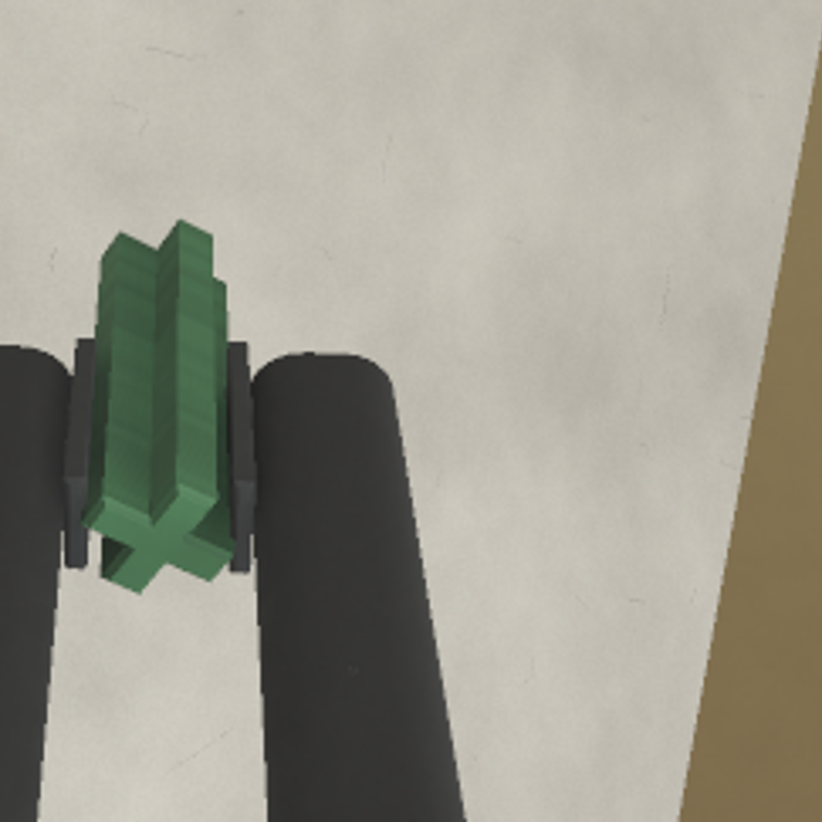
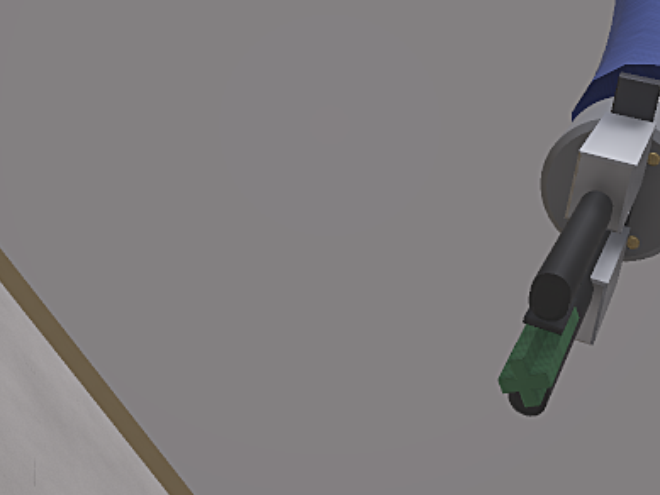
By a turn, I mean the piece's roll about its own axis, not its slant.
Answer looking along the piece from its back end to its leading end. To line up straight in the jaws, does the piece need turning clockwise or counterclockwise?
Counterclockwise

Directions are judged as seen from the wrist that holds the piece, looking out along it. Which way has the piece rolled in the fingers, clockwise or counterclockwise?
Clockwise
